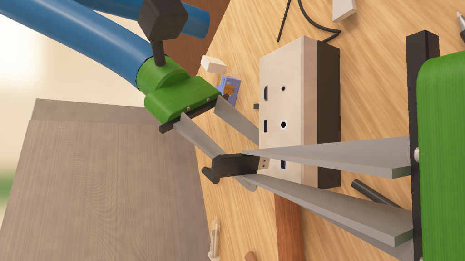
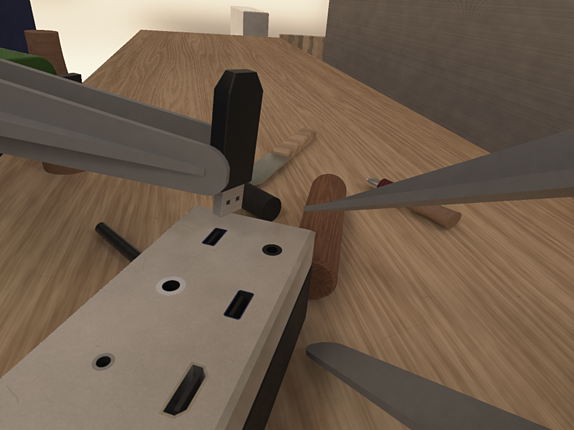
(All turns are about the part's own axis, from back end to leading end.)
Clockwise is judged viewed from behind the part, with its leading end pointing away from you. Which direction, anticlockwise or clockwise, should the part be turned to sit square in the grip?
anticlockwise
